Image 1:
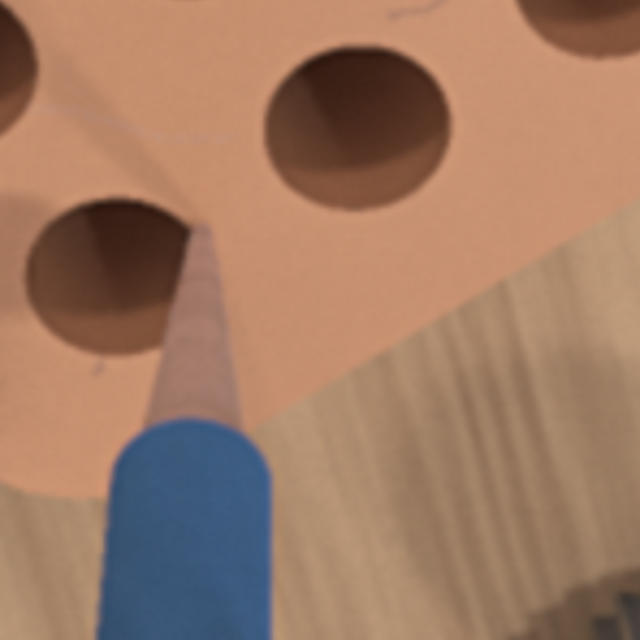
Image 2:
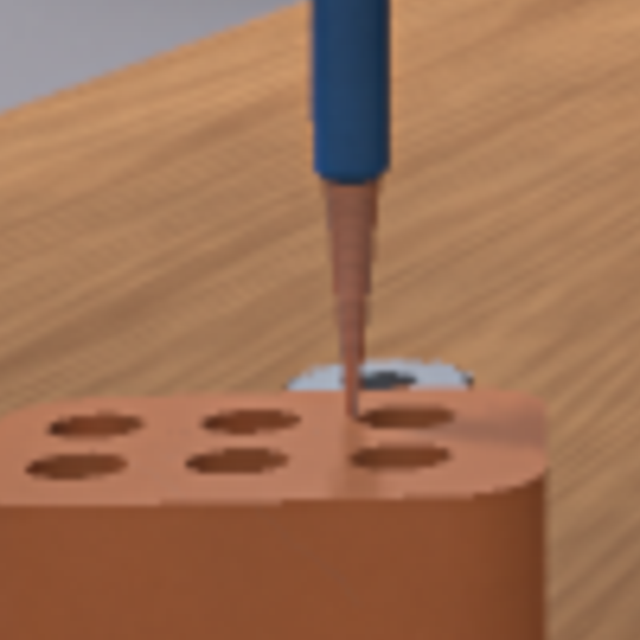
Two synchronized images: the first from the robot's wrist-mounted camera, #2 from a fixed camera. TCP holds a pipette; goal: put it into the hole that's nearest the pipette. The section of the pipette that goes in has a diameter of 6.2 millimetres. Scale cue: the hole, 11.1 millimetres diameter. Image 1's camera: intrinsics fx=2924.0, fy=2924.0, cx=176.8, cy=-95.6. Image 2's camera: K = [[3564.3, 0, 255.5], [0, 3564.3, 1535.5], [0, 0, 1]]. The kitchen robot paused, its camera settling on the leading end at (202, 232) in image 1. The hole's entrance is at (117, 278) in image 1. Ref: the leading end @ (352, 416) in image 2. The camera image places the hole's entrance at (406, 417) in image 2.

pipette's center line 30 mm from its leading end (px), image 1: (189, 531)
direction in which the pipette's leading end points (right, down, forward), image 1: [0.03, -0.39, 0.92]
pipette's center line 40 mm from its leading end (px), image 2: (351, 29)
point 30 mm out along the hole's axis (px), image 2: (399, 128)
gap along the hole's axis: 0.2 mm
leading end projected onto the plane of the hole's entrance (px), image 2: (352, 418)
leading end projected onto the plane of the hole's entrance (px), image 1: (202, 231)
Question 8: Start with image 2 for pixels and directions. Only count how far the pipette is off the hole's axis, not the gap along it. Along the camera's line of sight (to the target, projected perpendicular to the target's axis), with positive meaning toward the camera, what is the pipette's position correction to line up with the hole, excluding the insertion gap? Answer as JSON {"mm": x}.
{"mm": 0.6}
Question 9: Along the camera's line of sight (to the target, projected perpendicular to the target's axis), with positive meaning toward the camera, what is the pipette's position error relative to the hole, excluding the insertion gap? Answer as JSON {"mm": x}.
{"mm": -0.6}
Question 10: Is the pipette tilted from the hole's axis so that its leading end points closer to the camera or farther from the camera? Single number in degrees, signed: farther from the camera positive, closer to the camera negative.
2
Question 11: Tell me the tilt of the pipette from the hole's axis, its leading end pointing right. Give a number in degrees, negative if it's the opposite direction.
-2
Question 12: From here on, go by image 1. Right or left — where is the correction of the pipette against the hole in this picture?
Left
